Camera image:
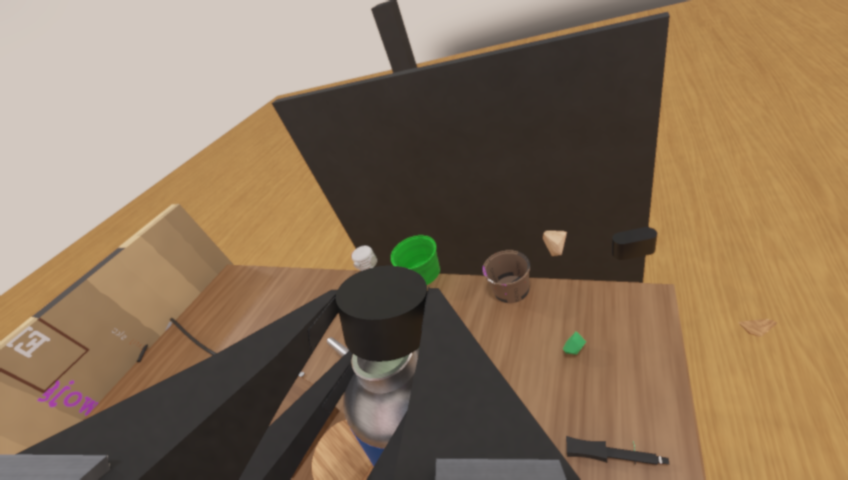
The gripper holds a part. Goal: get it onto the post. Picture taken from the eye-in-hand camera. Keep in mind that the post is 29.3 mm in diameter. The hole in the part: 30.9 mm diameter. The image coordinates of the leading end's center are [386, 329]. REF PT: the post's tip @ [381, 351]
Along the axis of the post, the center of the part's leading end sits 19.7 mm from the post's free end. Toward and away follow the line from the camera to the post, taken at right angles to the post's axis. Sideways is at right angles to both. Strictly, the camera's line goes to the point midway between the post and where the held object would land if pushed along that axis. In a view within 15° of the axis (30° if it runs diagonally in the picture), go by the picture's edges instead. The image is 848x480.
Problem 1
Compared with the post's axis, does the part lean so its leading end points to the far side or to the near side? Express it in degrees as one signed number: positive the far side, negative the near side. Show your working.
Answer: If it were straight, the part would be seen about 46° from end-on
It's seen about 49° from end-on
Its rear end leans 49 - 46 = 3° to the far side, so its leading end points to the near side
Final answer: -3

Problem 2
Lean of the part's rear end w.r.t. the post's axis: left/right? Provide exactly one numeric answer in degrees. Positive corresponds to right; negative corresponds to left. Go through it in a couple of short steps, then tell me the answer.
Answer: Leading end at [386, 329]
20 mm back along its center line: [381, 291]
If it were straight, that would be at [373, 295]
The difference has a component of 9.9 px right
At about 2.59 px/mm, that's 9.9 / 2.59 = 3.8 mm
Its rear end leans asin(3.8 / 20) = 11° that way, so its leading end points left
Final answer: 11

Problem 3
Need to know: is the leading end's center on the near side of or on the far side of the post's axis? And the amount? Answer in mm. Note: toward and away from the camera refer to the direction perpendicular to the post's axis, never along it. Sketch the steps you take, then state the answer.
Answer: Leading end at [386, 329], post at [381, 351]
Gap along the axis ≈ 19.7 mm
Pushed straight on, it lands at [398, 359]
Its miss has a component of 14.4 px to the near side
Scale that way ≈ 1.67 px/mm
Offset = 14.4 / 1.67 = 8.6 mm
Final answer: Near side, 8.6 mm
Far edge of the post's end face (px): [374, 332]
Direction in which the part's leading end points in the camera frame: [0.04, 0.88, 0.47]
